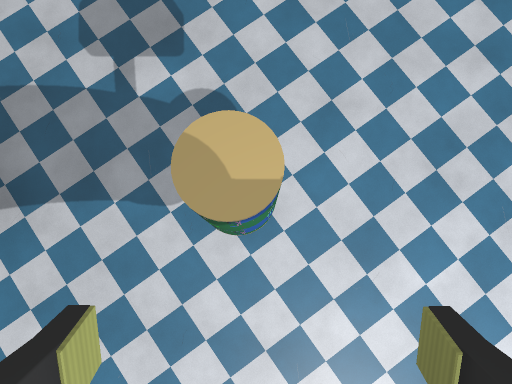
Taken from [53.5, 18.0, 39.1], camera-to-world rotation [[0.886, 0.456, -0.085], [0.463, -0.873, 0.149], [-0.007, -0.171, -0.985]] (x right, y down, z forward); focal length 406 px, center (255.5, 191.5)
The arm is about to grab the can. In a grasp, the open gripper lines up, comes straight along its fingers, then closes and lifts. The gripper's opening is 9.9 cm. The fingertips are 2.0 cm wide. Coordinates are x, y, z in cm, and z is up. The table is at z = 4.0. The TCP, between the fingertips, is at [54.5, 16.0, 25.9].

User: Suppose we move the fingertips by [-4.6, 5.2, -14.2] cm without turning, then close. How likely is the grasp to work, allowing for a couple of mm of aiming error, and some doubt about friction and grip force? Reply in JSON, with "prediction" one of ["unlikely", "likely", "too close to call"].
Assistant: {"prediction": "likely"}
